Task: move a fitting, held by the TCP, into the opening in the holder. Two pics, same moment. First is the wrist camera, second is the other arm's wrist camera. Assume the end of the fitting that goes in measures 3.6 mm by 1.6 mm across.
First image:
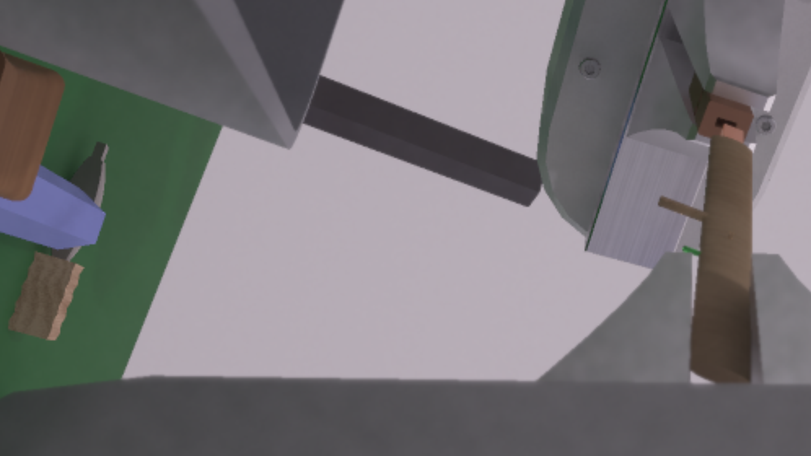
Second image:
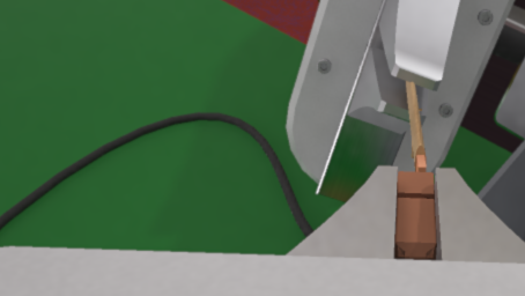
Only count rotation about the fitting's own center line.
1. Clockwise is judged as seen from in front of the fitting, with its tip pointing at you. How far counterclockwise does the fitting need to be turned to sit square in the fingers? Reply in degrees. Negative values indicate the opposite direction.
-20
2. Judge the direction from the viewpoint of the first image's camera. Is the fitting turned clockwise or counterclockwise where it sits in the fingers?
clockwise
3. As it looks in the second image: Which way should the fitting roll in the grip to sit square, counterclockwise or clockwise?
clockwise
